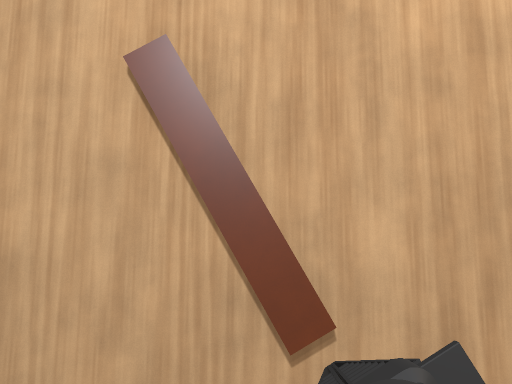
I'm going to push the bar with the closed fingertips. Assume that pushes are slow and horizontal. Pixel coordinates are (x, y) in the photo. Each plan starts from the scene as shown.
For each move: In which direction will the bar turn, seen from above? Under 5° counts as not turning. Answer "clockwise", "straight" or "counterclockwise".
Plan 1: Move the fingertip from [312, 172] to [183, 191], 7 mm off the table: straight
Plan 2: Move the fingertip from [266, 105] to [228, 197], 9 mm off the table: straight
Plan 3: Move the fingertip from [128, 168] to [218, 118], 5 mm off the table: clockwise
